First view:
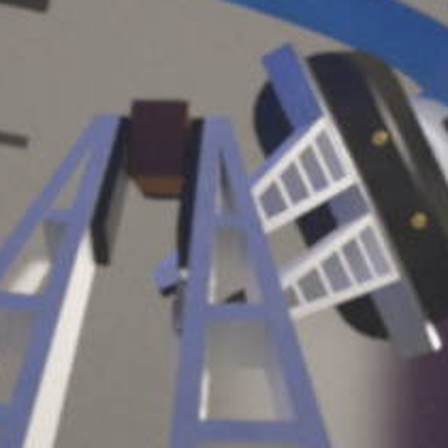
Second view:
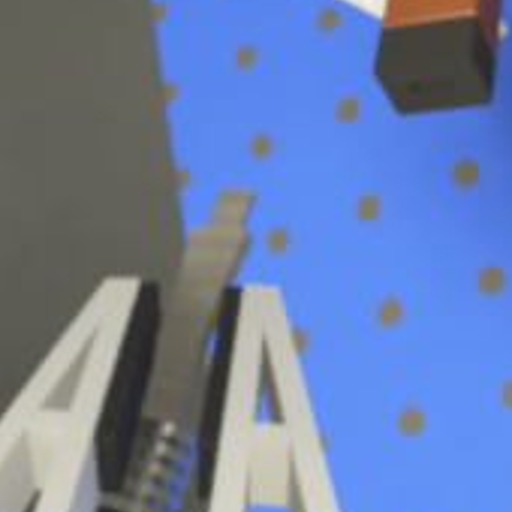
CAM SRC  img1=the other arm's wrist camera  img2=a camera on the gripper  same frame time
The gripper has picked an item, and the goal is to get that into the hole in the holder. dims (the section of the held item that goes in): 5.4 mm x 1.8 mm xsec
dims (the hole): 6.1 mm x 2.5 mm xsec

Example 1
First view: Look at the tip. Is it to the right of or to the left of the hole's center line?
Right

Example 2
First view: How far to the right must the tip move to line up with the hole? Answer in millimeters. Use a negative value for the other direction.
-1

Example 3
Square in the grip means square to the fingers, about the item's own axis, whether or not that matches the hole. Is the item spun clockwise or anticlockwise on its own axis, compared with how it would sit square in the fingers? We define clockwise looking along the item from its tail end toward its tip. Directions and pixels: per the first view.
Anticlockwise

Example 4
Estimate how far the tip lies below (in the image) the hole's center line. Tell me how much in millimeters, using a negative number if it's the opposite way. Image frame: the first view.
25

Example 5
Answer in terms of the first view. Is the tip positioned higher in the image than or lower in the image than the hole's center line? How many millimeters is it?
25 mm lower

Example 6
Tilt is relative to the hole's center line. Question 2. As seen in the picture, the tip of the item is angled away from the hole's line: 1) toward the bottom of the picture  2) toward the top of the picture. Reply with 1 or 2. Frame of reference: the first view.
2

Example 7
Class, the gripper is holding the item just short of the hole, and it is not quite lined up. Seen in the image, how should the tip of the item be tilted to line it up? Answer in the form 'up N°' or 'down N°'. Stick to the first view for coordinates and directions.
down 7°
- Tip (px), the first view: [180, 295]
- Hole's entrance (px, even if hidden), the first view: [170, 166]
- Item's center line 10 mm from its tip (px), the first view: [183, 302]
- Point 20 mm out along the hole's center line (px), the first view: [178, 184]
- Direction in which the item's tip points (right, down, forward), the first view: [-0.03, -0.44, -0.90]
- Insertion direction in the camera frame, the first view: [-0.03, -0.33, -0.94]
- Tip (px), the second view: [238, 191]
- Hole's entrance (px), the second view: [432, 87]
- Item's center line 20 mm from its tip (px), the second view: [187, 328]
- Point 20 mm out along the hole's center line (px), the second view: [413, 217]
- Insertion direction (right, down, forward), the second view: [0.19, -0.86, 0.48]
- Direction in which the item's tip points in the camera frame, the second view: [0.29, -0.86, 0.41]
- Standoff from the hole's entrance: 15 mm
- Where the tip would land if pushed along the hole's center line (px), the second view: [261, 102]
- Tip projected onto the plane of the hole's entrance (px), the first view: [174, 292]
